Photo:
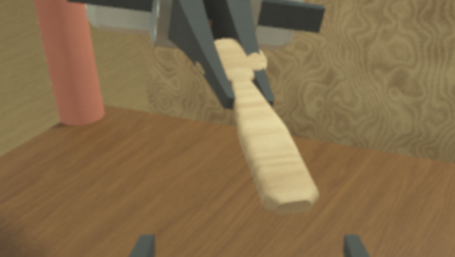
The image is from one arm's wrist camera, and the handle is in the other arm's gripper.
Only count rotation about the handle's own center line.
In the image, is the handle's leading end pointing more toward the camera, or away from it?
Toward

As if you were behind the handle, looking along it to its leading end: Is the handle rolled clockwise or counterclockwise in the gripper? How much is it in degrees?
Clockwise, 14 deg
